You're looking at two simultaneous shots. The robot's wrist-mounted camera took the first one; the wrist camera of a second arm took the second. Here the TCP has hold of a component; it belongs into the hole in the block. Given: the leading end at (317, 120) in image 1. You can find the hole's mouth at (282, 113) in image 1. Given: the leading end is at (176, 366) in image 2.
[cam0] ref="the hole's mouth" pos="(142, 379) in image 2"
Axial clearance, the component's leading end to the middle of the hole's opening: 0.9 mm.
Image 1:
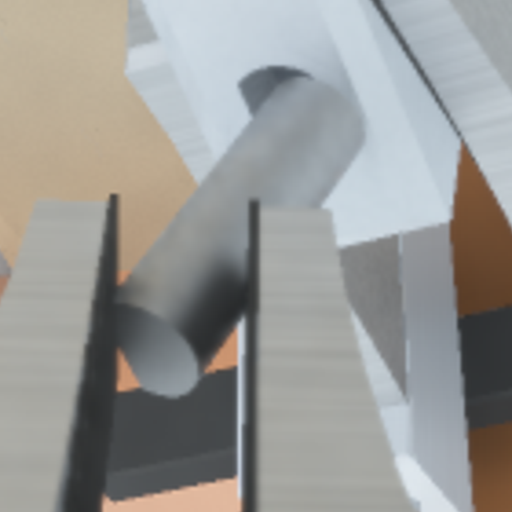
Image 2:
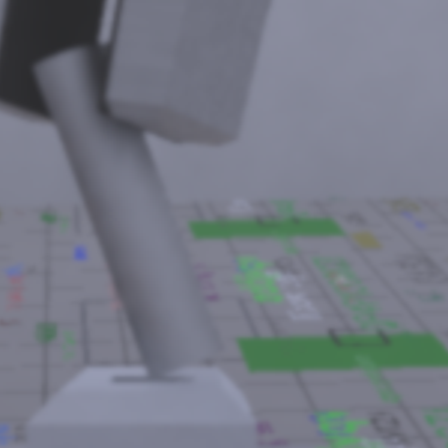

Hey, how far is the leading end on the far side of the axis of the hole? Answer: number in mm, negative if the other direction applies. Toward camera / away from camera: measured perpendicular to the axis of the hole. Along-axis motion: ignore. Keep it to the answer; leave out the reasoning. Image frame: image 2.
-1
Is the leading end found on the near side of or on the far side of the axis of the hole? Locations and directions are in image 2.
near side
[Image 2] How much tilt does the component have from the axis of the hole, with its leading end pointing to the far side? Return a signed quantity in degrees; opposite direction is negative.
1
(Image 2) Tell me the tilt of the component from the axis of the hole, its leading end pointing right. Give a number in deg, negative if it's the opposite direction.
21
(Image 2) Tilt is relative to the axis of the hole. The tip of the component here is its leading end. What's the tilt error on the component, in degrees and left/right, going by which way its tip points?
21° right
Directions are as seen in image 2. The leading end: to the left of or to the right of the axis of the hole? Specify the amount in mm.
right, 3 mm
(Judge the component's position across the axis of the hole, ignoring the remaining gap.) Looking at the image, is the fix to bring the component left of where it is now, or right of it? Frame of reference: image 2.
The fix is to bring it left.
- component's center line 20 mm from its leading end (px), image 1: (176, 308)
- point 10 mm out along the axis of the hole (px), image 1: (259, 191)
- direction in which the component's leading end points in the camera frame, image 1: [0.46, -0.51, 0.73]
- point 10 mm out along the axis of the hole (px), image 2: (142, 242)
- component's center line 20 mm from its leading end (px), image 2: (81, 110)
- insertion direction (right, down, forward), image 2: [0.00, 1.00, -0.07]
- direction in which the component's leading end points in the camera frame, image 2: [0.35, 0.94, -0.04]
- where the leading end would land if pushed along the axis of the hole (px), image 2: (176, 379)
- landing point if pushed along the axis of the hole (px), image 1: (319, 113)
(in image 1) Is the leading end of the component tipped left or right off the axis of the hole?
right
